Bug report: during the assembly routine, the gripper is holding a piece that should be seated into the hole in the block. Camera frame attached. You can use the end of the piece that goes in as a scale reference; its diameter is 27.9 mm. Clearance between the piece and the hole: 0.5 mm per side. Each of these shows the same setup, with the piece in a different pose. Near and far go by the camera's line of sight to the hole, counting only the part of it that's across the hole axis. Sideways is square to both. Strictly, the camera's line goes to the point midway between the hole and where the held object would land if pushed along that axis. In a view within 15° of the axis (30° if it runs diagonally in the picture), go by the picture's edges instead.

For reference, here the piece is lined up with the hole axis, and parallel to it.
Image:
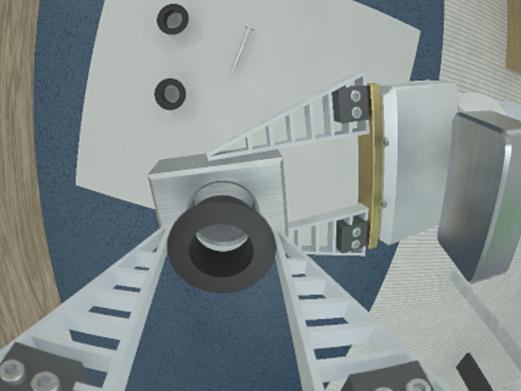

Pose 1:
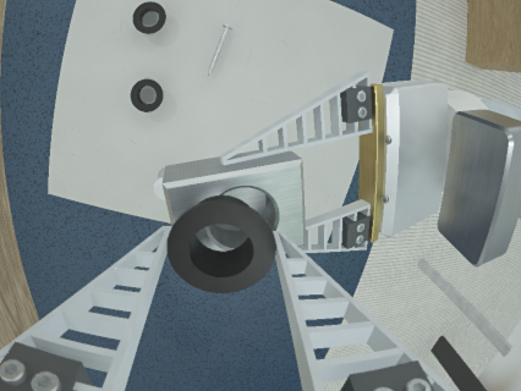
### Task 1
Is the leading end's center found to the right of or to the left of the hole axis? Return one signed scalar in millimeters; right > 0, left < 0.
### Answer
-8.7
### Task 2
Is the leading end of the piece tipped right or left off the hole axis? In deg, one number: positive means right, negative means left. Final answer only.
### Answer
7.8
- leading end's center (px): (222,227)
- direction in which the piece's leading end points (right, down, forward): [0.02, -0.27, 0.96]
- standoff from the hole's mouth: 4.9 mm

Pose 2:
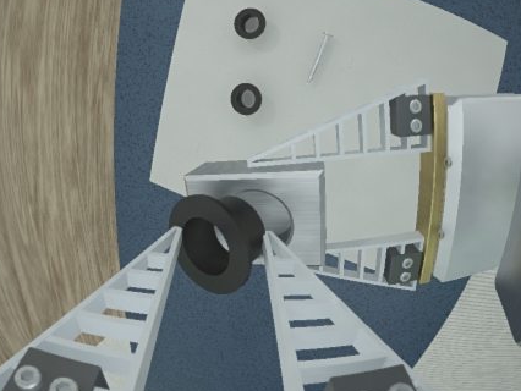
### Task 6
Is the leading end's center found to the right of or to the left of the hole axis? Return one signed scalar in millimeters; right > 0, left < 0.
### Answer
-5.8
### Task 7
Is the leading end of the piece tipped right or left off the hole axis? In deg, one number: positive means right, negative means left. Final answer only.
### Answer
18.7
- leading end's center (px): (235,230)
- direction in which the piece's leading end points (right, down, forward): [0.64, -0.17, 0.75]
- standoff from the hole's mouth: 6.7 mm
